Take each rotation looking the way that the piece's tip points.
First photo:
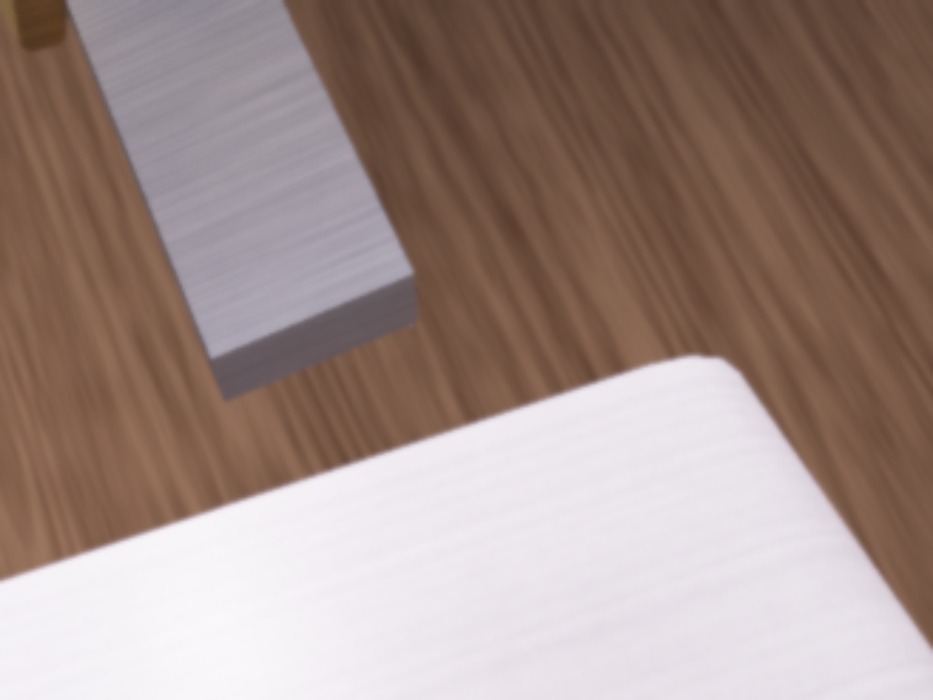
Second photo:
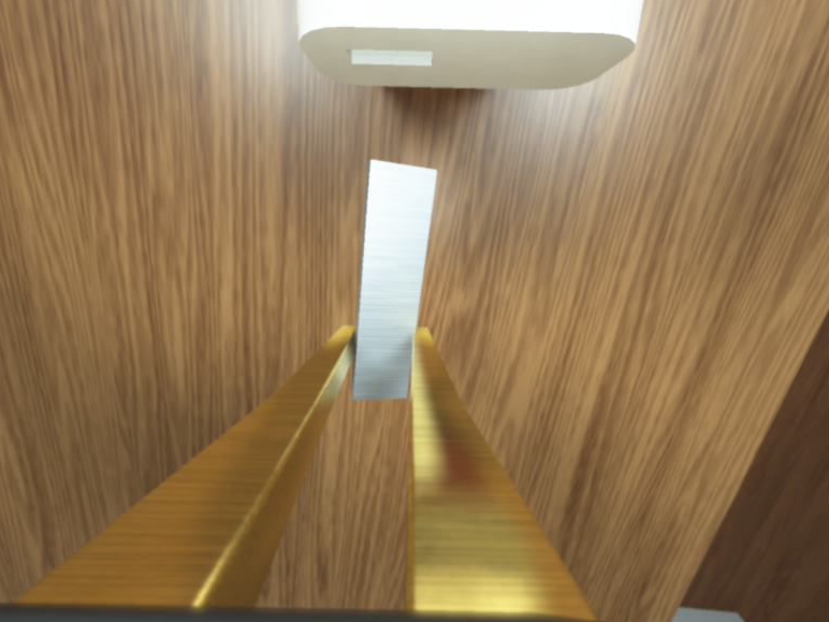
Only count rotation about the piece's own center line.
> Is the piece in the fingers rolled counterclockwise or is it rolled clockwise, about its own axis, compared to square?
clockwise
